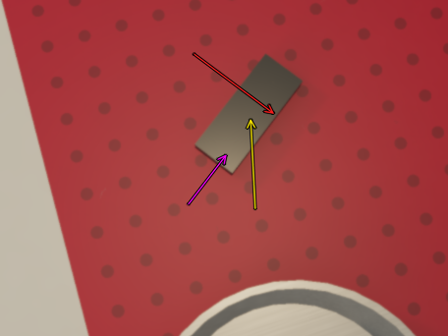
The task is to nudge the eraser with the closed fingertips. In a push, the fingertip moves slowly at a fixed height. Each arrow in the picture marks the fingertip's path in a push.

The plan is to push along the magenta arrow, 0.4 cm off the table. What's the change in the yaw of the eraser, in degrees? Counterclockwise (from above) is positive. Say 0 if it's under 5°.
0
